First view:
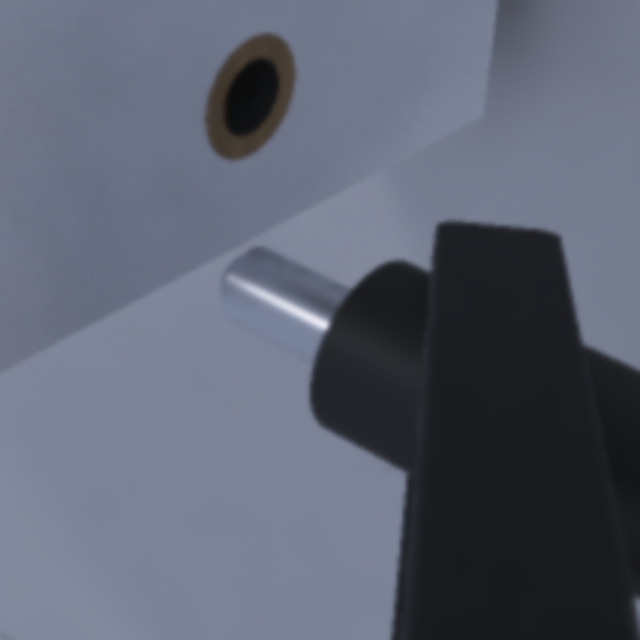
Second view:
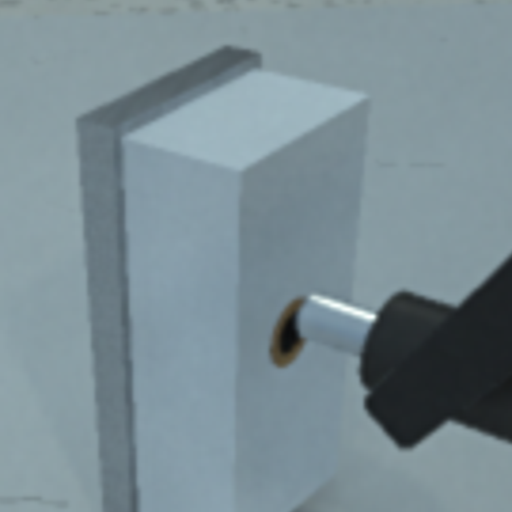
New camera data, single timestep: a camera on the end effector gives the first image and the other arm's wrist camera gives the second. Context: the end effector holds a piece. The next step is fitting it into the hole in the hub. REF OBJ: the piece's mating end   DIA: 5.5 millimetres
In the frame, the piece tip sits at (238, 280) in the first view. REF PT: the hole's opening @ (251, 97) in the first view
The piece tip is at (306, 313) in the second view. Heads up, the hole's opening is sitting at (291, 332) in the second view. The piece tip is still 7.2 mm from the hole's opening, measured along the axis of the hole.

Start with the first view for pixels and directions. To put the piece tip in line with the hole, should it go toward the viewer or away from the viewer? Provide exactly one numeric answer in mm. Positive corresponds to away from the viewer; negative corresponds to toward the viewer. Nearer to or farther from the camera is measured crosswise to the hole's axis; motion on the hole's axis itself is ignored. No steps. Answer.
2.4
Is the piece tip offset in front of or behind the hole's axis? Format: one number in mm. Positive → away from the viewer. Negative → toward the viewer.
-2.4
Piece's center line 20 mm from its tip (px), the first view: (485, 404)
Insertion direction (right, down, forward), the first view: [-0.82, -0.35, 0.46]
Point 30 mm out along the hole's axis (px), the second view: (504, 409)
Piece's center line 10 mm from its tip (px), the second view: (379, 339)
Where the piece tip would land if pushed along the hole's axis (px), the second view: (256, 296)
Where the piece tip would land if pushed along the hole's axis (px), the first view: (159, 240)
